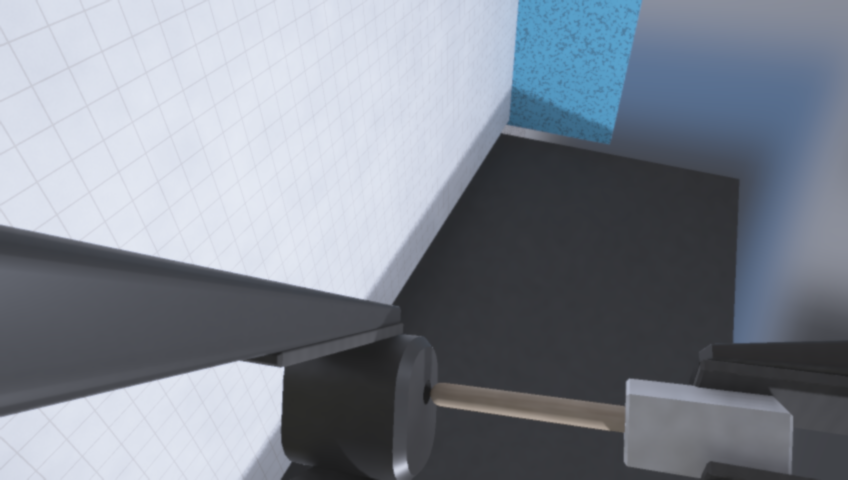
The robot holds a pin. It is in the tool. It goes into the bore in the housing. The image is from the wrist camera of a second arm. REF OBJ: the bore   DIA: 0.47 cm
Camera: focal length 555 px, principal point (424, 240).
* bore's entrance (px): (427, 392)
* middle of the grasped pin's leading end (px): (431, 392)
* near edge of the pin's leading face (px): (429, 392)
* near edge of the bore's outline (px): (423, 391)
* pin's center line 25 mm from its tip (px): (562, 410)
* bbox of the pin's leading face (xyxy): [429, 387, 433, 398]
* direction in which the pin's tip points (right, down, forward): [-0.94, -0.03, 0.35]
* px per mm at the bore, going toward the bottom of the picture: 5.3
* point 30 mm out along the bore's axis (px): (586, 414)
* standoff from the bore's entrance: 1 mm
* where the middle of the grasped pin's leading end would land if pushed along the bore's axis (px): (427, 392)
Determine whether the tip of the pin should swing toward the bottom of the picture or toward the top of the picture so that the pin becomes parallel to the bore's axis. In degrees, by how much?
0 degrees
